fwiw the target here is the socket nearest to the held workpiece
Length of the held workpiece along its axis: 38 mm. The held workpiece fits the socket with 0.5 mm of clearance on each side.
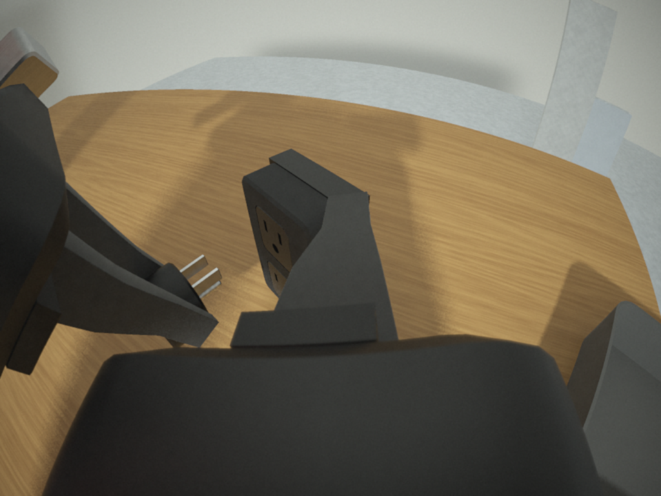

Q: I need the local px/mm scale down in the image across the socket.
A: 2.0

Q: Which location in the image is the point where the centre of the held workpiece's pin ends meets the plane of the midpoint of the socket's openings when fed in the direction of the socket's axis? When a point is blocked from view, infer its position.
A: (270,241)

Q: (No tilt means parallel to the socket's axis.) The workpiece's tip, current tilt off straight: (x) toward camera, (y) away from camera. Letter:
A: y

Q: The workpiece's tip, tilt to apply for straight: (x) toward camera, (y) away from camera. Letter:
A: x

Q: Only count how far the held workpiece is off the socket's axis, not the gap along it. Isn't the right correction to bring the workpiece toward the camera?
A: Yes

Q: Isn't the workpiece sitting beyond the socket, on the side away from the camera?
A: Yes

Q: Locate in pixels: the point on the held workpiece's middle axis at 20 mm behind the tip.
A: (182,297)

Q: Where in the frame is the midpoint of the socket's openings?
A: (273,240)

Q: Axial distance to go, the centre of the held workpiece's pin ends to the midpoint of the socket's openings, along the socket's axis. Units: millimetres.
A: 32 mm

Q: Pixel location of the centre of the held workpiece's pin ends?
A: (215,273)
